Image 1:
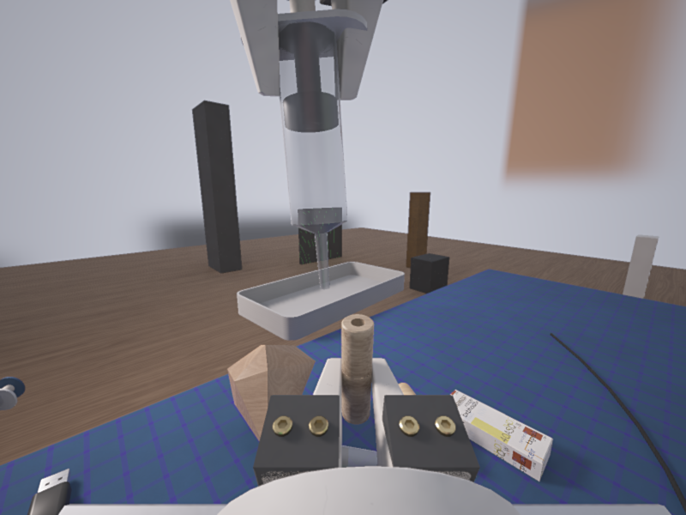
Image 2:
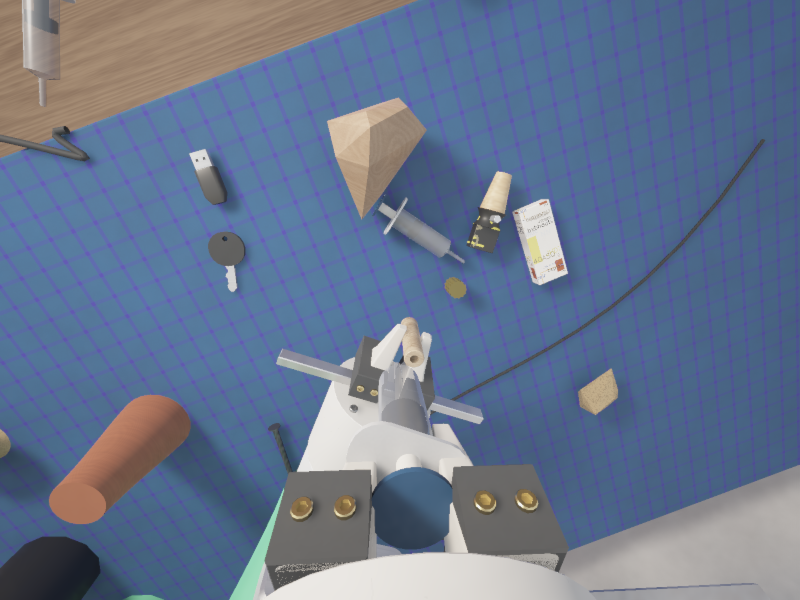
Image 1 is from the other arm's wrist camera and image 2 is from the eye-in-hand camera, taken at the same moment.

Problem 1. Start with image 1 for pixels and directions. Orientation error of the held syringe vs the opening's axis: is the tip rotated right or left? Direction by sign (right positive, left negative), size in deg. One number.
4

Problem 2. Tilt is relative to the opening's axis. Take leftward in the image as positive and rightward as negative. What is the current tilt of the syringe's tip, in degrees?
-4°

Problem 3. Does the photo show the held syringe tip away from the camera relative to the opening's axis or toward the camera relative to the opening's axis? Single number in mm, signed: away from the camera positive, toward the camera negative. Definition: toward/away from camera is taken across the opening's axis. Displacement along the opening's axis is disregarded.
0.9

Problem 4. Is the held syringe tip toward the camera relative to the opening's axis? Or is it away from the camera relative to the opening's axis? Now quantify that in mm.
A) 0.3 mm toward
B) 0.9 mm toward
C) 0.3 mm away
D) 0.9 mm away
D

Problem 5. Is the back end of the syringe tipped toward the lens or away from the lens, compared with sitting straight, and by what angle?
Away from the lens, 11°

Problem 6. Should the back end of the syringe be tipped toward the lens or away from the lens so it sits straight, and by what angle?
Toward the lens, 11°
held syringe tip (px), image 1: (325, 288)
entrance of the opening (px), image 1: (357, 322)
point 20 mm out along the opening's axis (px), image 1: (359, 263)
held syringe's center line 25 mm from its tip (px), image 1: (318, 203)
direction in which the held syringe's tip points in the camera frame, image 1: [0.07, 0.98, 0.17]
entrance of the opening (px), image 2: (414, 359)
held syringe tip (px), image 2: (396, 365)
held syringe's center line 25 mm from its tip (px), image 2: (399, 389)
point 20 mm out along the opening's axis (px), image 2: (418, 384)
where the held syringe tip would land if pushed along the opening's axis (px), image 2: (396, 351)
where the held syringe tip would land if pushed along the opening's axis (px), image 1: (325, 320)
